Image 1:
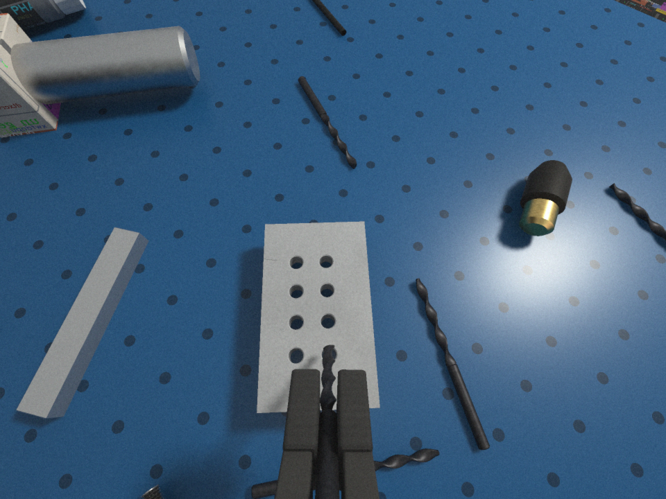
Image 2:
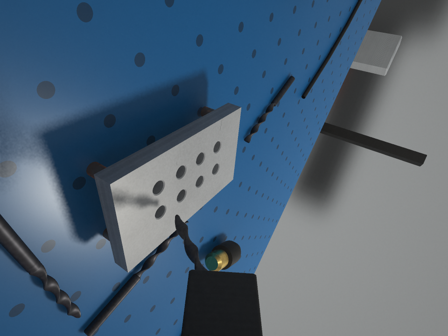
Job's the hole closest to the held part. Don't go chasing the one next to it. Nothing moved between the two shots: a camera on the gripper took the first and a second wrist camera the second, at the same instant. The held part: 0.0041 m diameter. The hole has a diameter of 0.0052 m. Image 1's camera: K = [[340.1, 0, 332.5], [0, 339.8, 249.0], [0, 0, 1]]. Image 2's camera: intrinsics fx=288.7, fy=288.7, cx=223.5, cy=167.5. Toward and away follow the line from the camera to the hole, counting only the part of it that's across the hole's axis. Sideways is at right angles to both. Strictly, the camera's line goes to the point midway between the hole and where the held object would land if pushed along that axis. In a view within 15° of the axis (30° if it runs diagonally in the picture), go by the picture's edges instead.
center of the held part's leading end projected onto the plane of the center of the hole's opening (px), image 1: (329, 349)
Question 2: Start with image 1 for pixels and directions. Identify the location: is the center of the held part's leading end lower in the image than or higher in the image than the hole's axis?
higher
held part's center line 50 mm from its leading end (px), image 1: (327, 461)
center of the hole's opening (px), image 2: (160, 212)
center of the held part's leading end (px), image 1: (329, 347)
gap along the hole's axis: 6.9 mm
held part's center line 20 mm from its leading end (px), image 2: (196, 261)
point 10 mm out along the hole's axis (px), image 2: (181, 224)
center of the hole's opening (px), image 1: (328, 354)
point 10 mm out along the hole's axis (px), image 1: (329, 351)
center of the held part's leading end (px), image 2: (177, 218)
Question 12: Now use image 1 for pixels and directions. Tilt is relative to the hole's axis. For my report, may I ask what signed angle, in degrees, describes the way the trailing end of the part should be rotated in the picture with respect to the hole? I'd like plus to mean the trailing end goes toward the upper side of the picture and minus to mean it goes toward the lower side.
+31.4°
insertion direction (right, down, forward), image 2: [-0.82, -0.38, 0.42]
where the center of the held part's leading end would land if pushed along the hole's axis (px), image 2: (163, 210)
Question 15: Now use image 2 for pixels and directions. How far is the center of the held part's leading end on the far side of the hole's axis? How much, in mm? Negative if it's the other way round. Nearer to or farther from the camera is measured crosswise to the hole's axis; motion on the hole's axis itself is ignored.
0.9
